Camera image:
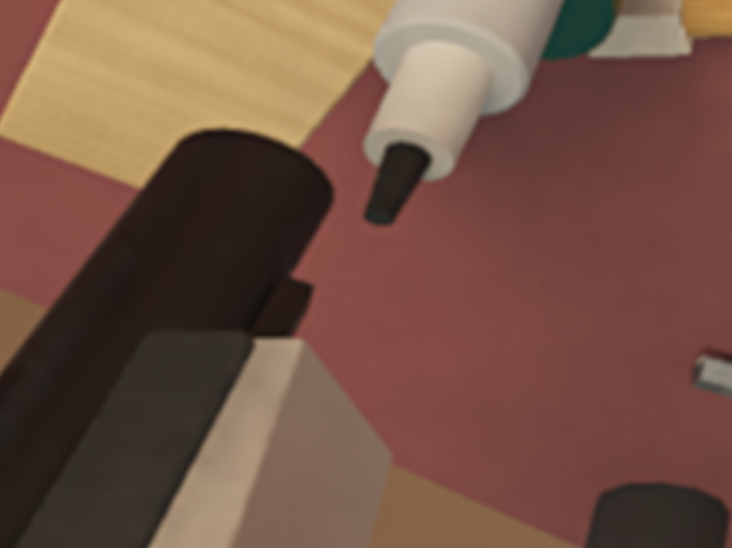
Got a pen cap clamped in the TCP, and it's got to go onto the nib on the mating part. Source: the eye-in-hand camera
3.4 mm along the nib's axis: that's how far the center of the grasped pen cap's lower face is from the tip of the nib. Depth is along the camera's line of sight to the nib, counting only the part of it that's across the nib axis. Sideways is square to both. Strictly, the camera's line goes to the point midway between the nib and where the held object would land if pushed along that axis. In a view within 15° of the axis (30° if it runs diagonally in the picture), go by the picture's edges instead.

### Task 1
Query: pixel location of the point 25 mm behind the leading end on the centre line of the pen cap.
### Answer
(59, 469)

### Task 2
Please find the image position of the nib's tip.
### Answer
(378, 218)

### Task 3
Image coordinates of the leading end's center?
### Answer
(256, 175)

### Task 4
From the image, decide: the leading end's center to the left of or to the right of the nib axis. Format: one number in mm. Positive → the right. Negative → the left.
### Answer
-10.7

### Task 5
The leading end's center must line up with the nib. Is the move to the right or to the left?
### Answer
Right

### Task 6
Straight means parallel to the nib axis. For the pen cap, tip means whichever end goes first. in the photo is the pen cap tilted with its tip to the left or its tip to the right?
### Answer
right

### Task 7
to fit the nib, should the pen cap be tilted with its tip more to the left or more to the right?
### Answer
left

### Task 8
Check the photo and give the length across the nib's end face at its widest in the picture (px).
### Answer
32 px

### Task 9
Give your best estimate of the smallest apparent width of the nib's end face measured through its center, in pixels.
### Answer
16 px

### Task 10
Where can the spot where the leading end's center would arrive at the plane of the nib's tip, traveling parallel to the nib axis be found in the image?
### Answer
(275, 143)

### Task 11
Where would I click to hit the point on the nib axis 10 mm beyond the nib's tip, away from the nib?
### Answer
(331, 315)

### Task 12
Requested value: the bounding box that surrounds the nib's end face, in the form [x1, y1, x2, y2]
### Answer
[362, 210, 394, 227]

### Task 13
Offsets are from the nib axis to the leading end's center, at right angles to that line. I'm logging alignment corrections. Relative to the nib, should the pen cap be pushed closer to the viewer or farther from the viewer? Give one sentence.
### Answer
It should be pushed farther from the viewer.

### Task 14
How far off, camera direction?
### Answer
6.5 mm too close to the camera.

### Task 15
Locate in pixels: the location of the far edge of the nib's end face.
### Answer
(374, 225)

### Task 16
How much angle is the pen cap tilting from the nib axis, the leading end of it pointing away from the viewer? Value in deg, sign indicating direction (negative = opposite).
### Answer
+1
